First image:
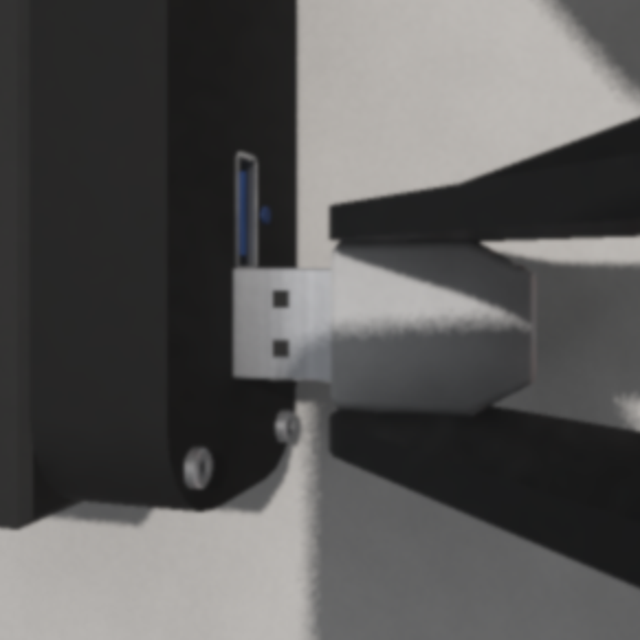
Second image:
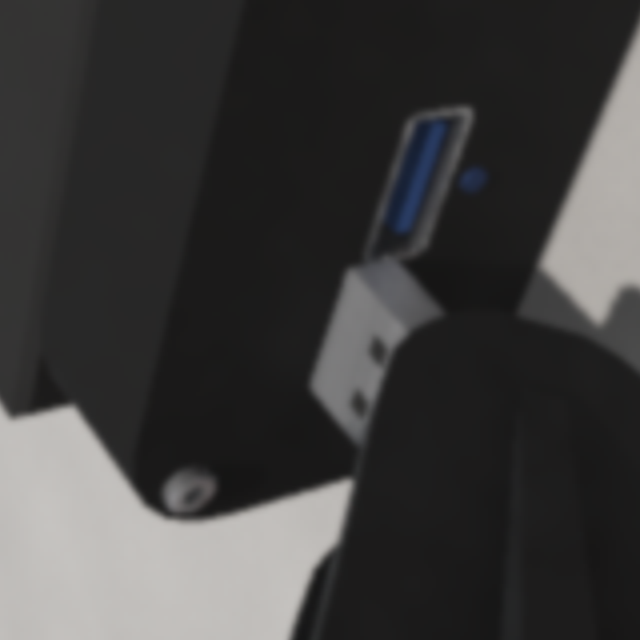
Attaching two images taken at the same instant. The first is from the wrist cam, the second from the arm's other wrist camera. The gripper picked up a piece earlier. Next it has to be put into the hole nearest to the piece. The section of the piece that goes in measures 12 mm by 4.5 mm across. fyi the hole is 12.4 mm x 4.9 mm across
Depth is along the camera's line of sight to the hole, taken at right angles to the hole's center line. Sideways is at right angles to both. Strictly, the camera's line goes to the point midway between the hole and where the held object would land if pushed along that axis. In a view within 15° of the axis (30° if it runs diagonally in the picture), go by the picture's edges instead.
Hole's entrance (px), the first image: [246, 212]
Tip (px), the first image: [240, 321]
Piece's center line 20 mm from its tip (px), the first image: [416, 325]
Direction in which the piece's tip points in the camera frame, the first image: [-0.95, 0.00, 0.31]
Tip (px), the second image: [351, 323]
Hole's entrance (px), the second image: [417, 187]
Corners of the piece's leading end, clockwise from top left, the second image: [347, 266], [395, 256], [354, 375], [307, 387]
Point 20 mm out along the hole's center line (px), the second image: [587, 366]
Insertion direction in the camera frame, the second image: [-0.59, -0.65, 0.48]
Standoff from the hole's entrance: 0.2 mm
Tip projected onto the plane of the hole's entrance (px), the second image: [349, 321]
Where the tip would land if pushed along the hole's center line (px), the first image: [239, 321]
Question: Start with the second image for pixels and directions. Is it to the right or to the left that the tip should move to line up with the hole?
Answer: Right
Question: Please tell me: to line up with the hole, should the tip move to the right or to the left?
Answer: Right
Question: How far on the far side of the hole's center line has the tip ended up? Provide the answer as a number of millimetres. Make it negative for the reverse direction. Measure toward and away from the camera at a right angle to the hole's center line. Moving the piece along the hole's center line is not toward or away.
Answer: 7.0
